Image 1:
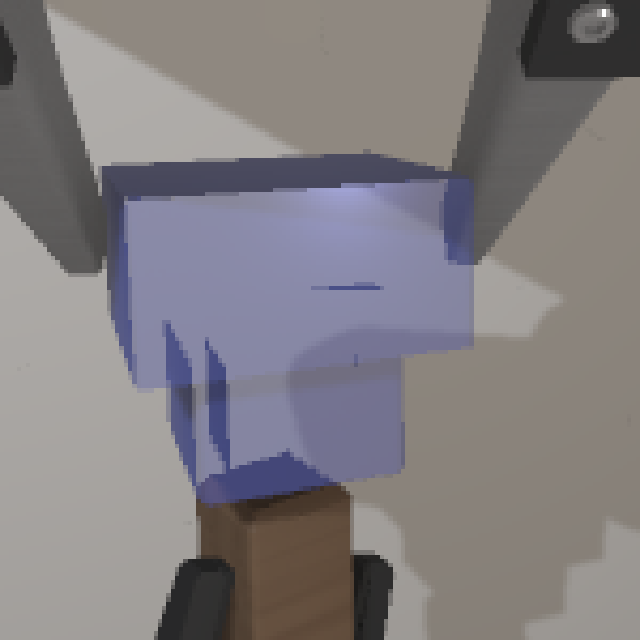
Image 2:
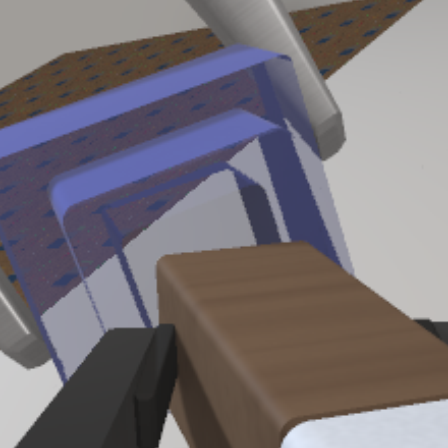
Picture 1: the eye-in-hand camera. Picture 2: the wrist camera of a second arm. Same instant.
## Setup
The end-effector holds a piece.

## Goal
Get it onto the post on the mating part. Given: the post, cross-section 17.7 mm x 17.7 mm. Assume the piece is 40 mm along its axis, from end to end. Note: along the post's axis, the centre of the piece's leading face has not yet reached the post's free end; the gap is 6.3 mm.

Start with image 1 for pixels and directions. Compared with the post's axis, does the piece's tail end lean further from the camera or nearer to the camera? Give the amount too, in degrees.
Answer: 0 deg
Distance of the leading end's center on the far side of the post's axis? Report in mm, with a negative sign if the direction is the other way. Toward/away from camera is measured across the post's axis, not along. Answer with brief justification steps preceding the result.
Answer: Image 1: leading end at [280, 446], post at [272, 479]
Image 2: leading end at [215, 277], post at [233, 318]
Let g be the gap along the axis, d the offset away from image 1's camera, and s the offset to the right in image 1
s ≈ 1.3 mm
In image 1 it looks 4.4 mm out along the axis: 0.9 g + 0.44 d = 4.4
In image 2 it looks 5.1 mm out along the axis: 0.4 g - 0.91 d - 0.08 s = 5.1
Solving: g = 6.3 mm, d = -2.9 mm
Answer: -2.9
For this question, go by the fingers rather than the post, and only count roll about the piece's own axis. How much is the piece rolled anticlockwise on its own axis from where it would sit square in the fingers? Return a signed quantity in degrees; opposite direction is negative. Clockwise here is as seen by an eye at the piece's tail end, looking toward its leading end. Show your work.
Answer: Across its leading end, its midline runs from [182, 462] to [371, 432]
Square in the fingers, that would run from [182, 451] to [377, 442]
So it's rolled about 15° anticlockwise
Answer: 15
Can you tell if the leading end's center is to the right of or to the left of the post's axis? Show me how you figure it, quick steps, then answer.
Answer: Leading end at [280, 446], post at [272, 479]
Gap along the axis ≈ 6.3 mm
Pushed straight on, it lands at [281, 487]
Its miss has a component of 8.8 px to the right
Scale that way ≈ 6.78 px/mm
Offset = 8.8 / 6.78 = 1.3 mm
Answer: Right
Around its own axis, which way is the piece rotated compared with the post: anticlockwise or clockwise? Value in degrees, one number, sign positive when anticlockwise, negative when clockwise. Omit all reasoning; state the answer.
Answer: -16
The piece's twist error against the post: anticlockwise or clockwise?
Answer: The twist error is clockwise.
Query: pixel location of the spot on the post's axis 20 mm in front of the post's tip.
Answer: [268, 350]
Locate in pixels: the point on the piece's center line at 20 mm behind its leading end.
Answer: [276, 313]
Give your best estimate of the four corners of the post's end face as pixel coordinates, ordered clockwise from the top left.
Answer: [205, 474], [288, 449], [341, 483], [254, 513]
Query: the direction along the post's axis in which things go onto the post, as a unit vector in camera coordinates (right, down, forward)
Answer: [0.01, 0.99, 0.16]
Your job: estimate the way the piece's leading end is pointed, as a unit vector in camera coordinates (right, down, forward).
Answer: [0.02, 0.99, 0.17]
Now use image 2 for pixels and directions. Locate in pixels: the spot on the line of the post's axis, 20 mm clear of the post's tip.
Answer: [193, 271]
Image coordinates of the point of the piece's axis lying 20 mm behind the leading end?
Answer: [179, 237]
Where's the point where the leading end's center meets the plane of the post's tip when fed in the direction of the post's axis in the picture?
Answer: [229, 292]
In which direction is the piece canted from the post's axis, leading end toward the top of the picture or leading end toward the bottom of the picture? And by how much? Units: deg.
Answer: 0 deg
